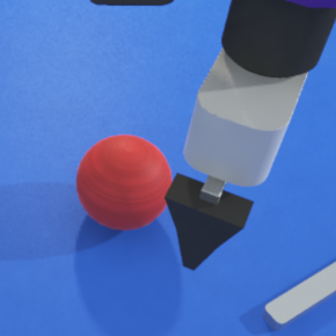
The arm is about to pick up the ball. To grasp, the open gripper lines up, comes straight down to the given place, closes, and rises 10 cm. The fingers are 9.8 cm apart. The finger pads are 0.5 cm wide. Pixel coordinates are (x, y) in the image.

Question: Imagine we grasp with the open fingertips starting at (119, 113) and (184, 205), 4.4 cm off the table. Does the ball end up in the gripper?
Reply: No
